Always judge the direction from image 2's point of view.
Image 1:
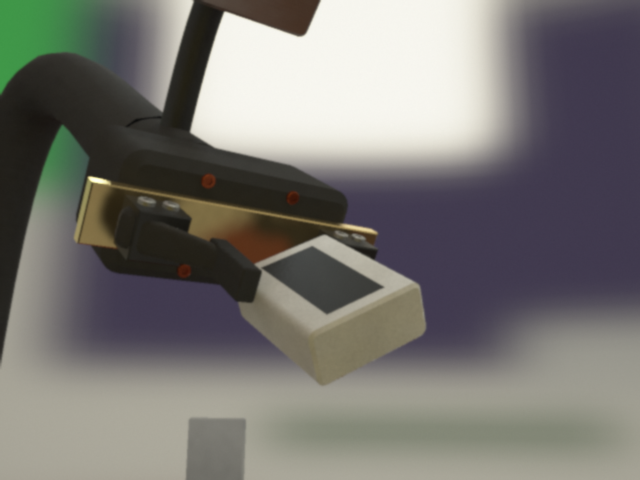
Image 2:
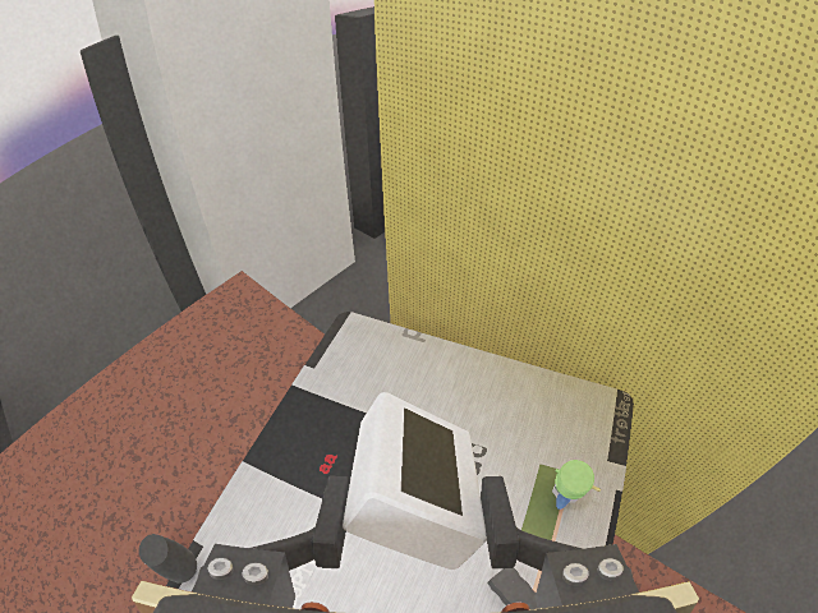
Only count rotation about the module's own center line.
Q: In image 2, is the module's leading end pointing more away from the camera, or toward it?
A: Away
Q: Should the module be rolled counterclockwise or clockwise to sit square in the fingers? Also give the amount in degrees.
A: Counterclockwise, 30 deg
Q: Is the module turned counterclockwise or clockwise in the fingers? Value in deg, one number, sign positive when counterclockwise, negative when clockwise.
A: -30
